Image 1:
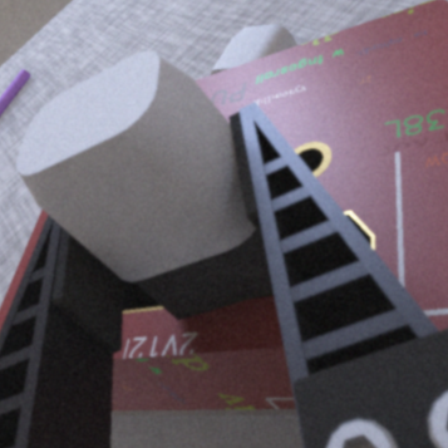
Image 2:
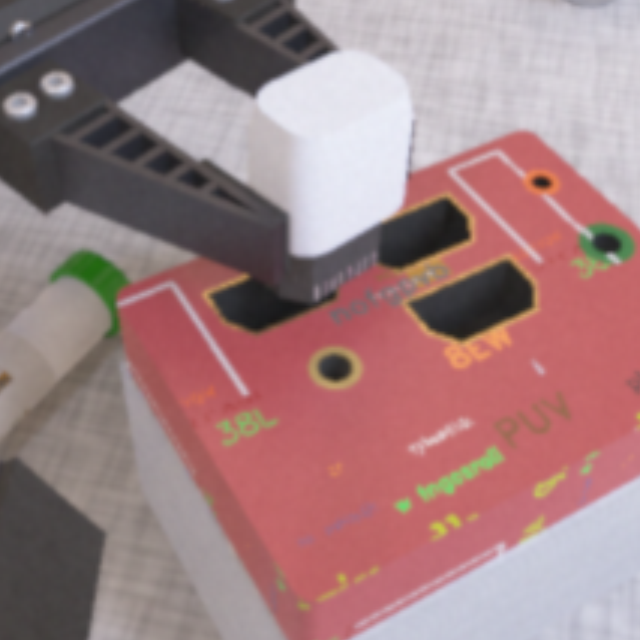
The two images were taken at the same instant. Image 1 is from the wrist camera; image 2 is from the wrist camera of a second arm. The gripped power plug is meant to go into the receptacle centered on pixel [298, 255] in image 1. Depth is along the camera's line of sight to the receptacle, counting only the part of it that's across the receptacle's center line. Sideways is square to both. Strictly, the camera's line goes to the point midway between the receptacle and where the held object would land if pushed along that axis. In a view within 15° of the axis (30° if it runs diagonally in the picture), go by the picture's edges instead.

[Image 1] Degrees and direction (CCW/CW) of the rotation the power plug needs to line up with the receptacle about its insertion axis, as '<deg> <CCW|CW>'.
10 CW
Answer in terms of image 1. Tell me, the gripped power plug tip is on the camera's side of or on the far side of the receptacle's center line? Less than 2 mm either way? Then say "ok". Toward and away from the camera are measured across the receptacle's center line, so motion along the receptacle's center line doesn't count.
far side
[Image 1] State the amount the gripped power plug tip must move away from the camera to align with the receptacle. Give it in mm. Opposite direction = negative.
-5.2
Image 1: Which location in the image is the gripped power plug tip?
x=238, y=270
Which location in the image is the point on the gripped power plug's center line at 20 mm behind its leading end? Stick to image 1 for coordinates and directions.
x=169, y=198
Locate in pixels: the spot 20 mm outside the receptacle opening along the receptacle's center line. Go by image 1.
x=234, y=175
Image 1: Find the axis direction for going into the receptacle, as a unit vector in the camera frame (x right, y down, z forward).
[0.56, 0.67, 0.49]
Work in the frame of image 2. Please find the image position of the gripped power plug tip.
x=323, y=265
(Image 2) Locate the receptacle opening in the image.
x=279, y=293
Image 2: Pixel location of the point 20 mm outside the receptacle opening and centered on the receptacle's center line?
x=279, y=214
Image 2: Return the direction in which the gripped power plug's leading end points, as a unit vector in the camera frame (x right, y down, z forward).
[-0.02, 0.72, 0.70]
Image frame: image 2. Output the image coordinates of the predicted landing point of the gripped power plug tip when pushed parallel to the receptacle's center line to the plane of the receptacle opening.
x=323, y=267
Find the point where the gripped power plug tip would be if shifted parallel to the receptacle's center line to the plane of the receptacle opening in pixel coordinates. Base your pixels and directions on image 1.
x=240, y=272
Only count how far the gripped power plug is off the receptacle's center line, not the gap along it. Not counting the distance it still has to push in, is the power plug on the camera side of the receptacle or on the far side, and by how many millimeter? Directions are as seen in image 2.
On the far side, 6.5 mm.
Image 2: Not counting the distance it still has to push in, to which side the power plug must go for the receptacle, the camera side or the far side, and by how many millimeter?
To the camera side, 6.5 mm.
